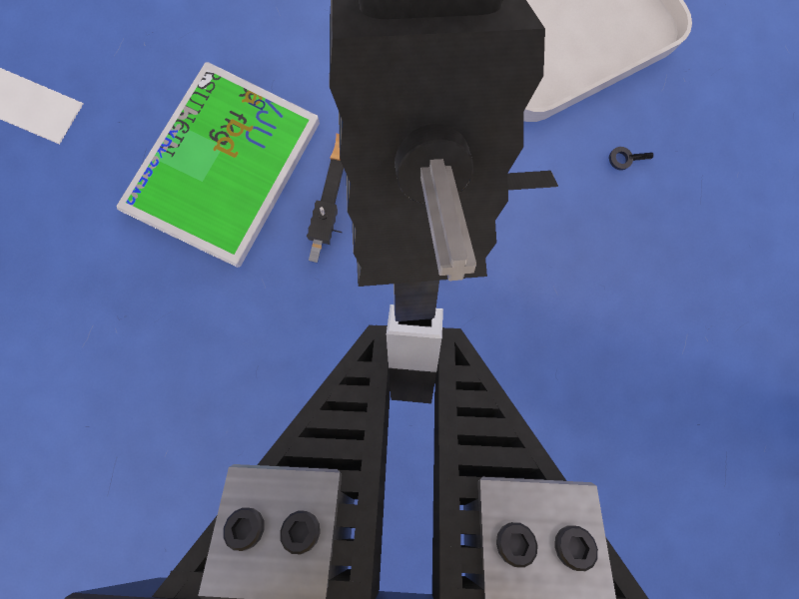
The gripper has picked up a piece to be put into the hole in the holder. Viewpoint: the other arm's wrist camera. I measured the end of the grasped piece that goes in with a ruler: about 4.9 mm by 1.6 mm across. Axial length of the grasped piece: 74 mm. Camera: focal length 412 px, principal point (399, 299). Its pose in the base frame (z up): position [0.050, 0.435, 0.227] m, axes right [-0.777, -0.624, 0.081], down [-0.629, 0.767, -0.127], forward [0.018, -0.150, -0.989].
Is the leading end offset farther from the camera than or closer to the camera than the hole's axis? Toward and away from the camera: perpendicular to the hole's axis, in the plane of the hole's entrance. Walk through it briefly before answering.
Leading end at (414, 314), hole at (415, 319)
Gap along the axis ≈ 15.0 mm
Pushed straight in, it lands at (412, 366)
Its miss has a component of 47.1 px closer to the camera
Scale that way ≈ 5.55 px/mm
Offset = 47.1 / 5.55 = 8.5 mm
Answer: closer

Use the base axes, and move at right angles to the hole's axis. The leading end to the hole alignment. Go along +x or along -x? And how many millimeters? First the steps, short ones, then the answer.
Move right ≈ 0.2 mm, along [-0.80, -0.59, 0.11]
Move farther from the camera ≈ 8.5 mm, along [0.48, -0.75, -0.45]
x: 0.2 × -0.8 + 8.5 × 0.48 = 3.9 mm
Answer: 3.9 mm +x

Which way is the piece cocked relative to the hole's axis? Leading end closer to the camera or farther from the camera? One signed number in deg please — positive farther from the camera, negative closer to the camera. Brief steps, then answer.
Leading end at (414, 314)
30 mm back along its center line: (427, 60)
If it were straight, that would be at (424, 62)
The difference has a component of 1.7 px farther from the camera
At about 7.9 px/mm, that's 1.7 / 7.9 = 0.2 mm
Its tail end leans asin(0.2 / 30) = 0° that way
Answer: 0

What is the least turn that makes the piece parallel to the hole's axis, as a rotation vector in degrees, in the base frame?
[0, 0, 0]

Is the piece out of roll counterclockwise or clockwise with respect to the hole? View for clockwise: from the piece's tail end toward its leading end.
counterclockwise

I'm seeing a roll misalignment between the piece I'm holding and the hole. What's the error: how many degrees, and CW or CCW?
11° CCW

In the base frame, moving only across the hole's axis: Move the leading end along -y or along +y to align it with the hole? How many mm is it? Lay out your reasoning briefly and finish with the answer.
Move right ≈ 0.2 mm, along [-0.80, -0.59, 0.11]
Move farther from the camera ≈ 8.5 mm, along [0.48, -0.75, -0.45]
y: 0.2 × -0.59 + 8.5 × -0.75 = -6.5 mm
Answer: 6.5 mm -y

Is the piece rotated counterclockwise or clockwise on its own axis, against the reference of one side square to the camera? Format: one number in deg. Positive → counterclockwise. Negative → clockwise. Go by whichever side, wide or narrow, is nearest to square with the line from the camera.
9

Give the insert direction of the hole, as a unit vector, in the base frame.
[-0.35, 0.30, -0.89]

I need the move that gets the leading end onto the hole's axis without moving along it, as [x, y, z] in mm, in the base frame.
[4.0, -6.5, -3.8]
